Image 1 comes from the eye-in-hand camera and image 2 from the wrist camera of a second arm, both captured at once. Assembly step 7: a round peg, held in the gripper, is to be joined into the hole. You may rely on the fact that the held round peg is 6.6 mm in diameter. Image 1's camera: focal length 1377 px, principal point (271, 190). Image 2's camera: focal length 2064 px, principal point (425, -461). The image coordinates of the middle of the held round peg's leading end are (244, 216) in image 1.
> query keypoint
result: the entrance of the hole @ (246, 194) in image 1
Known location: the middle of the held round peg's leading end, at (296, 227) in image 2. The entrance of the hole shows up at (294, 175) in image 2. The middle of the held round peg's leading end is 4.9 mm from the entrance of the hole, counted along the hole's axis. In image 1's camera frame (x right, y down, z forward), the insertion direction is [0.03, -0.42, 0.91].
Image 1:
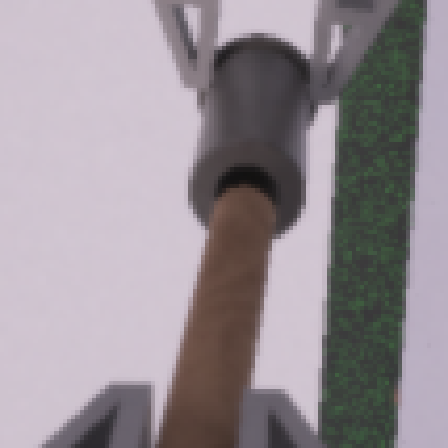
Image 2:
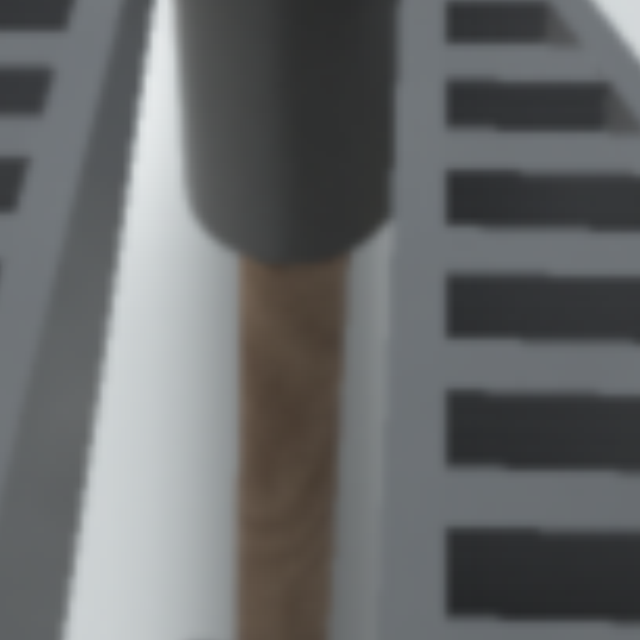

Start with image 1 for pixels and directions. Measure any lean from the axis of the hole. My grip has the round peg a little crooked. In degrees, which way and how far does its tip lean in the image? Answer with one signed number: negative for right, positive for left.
-2°

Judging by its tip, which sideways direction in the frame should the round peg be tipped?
Left

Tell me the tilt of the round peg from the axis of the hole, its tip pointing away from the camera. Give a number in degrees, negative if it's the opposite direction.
3
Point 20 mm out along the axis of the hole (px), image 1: (236, 283)
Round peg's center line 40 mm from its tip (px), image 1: (205, 418)
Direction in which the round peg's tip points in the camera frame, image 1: [0.06, -0.38, 0.92]
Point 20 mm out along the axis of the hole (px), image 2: (298, 386)
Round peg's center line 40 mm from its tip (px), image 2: (282, 625)
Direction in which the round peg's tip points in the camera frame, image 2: [0.06, -0.86, -0.51]
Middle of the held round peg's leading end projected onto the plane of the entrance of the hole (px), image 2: (295, 172)
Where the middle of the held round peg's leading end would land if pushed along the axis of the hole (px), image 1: (246, 196)
